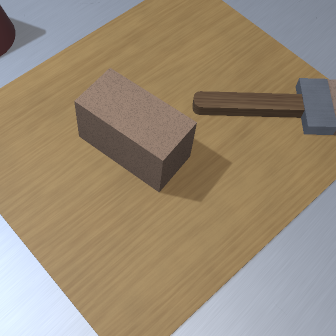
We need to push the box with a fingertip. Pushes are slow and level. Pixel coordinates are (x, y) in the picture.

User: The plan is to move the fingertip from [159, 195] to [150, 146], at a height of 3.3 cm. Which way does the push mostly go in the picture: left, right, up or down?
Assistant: up

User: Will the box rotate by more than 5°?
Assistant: Yes
